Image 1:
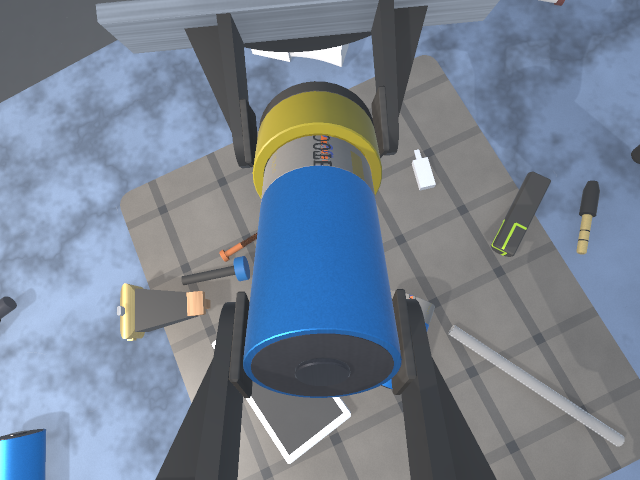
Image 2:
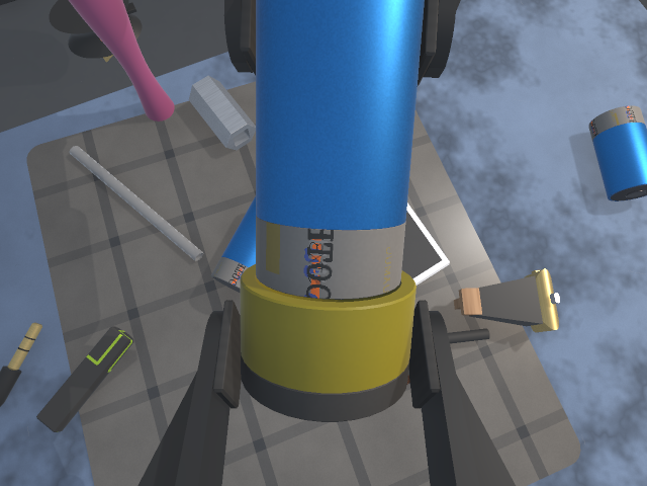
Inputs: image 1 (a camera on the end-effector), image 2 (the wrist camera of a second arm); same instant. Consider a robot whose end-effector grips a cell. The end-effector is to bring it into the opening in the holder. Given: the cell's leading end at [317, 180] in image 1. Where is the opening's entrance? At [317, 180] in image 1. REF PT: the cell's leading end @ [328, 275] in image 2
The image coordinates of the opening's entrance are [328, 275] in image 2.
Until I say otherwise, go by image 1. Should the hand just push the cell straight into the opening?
Yes. It's lined up and straight, so push it straight in.
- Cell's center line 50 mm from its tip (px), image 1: [321, 323]
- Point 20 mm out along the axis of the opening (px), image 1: [318, 227]
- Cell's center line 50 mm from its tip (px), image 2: [338, 39]
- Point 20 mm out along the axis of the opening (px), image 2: [331, 188]
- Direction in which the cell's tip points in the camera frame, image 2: [-0.04, 0.97, 0.22]
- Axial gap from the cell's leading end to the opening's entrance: 0.2 mm
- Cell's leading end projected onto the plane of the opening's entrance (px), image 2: [328, 275]
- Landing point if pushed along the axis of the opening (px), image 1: [317, 180]
